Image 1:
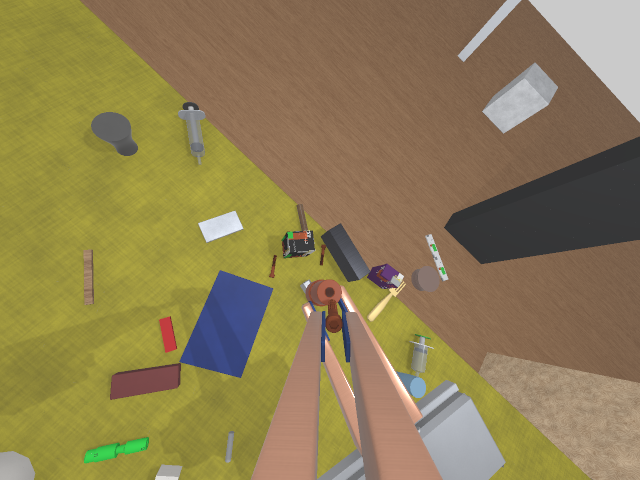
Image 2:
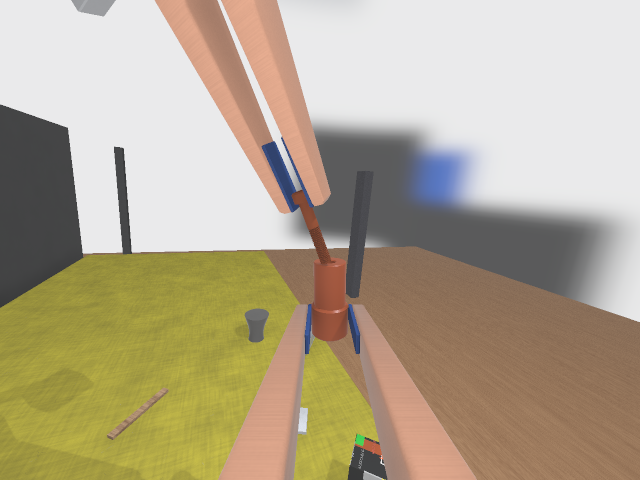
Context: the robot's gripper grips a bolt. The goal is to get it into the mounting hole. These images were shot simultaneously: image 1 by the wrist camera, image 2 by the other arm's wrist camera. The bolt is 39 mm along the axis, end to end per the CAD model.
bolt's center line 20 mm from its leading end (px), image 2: (313, 227)
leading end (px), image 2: (326, 261)
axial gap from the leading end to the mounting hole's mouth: 2 mm
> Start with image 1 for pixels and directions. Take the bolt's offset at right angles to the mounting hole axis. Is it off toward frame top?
No
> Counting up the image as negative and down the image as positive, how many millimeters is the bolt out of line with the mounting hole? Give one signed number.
+7 mm
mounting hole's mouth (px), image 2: (329, 261)
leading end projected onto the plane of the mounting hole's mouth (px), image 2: (326, 265)
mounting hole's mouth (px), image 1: (329, 292)
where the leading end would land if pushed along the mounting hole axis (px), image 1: (331, 303)
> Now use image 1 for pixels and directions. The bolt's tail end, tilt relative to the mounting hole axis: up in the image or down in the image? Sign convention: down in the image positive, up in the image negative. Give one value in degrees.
+15
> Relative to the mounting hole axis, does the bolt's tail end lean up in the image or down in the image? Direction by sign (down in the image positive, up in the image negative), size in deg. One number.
+15
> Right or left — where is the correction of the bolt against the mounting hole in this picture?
Left
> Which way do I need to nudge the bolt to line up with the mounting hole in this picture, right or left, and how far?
Left, 1 mm
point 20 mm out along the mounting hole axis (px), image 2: (330, 225)
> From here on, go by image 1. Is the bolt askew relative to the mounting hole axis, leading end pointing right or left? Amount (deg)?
13° right
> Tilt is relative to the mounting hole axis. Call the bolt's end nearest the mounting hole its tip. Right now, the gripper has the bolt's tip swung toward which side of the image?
Right
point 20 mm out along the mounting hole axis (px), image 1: (337, 291)
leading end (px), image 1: (332, 303)
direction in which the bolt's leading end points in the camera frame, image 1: [0.02, -0.04, 1.00]
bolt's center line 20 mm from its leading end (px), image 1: (333, 312)
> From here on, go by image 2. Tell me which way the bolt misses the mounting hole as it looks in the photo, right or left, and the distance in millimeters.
Left, 2 millimeters
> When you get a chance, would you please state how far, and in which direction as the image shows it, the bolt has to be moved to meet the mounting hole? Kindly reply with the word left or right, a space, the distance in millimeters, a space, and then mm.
right 2 mm
